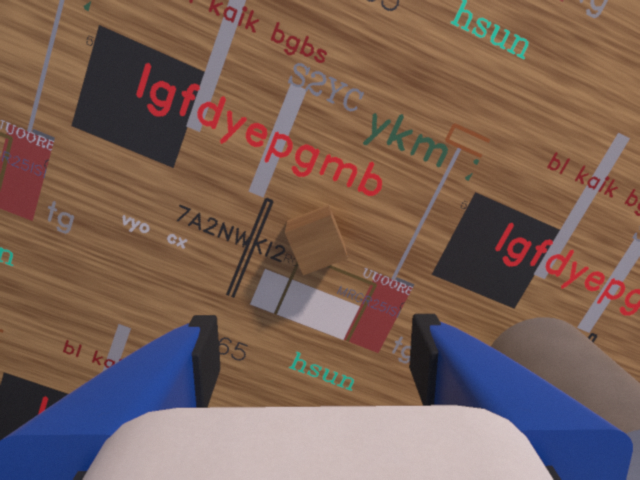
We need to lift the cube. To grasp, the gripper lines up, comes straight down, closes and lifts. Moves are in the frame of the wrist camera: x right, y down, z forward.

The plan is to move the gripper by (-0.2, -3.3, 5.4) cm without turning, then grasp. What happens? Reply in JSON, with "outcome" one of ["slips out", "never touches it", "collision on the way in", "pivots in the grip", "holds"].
{"outcome": "holds"}

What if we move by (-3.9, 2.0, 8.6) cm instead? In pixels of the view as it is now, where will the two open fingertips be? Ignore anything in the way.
(179, 344) and (302, 343)

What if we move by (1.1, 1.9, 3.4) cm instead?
(266, 370) and (422, 369)

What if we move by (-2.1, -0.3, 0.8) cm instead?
(163, 328) and (345, 327)
